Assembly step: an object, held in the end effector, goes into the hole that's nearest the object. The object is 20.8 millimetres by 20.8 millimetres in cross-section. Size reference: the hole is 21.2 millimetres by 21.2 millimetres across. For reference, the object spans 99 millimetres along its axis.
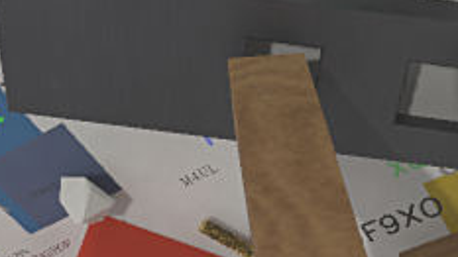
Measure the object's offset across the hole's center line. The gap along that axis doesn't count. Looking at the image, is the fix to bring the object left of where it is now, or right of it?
The fix is to bring it right.
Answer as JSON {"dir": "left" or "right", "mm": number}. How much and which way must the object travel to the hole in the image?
{"dir": "right", "mm": 3.1}
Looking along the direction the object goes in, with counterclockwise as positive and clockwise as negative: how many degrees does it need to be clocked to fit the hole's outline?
-9°
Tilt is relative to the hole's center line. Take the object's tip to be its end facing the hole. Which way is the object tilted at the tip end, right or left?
Left
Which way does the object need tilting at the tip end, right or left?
Right
